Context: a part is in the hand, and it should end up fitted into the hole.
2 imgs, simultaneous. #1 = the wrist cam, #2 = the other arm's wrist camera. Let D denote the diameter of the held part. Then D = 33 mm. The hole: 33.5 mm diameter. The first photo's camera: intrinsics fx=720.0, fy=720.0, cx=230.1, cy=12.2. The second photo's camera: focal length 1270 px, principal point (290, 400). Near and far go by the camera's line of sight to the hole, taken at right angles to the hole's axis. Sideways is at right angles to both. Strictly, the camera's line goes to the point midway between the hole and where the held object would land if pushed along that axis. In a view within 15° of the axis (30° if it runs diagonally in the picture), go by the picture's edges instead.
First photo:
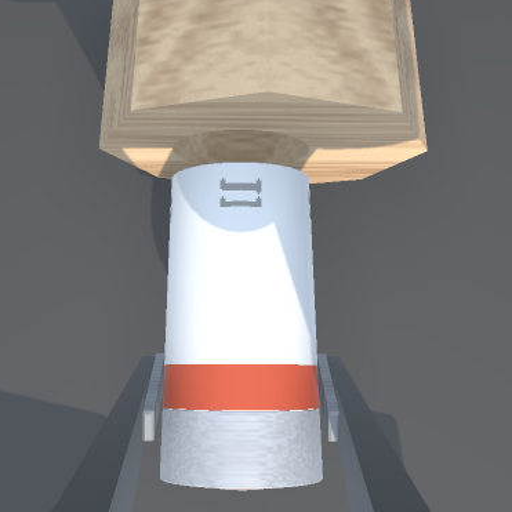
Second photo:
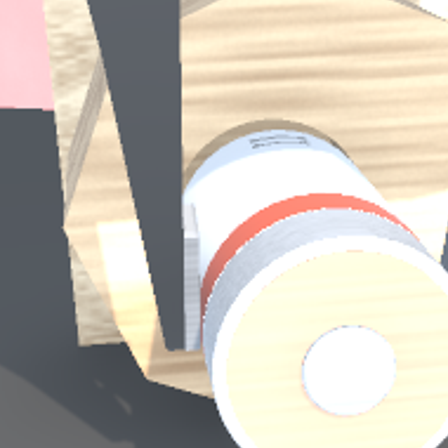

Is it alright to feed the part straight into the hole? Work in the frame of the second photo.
Yes. It's lined up and straight, so guide it straight in.
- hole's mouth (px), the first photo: (240, 150)
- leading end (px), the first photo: (240, 179)
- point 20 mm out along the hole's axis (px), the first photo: (240, 234)
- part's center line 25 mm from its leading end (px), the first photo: (240, 289)
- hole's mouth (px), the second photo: (271, 218)
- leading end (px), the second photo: (276, 229)
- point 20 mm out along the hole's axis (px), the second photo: (287, 252)
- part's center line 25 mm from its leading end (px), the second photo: (300, 276)
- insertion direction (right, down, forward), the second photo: [-0.15, -0.40, 0.91]
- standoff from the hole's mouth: 7 mm
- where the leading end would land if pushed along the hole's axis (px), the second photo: (270, 218)
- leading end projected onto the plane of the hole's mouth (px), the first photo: (240, 150)
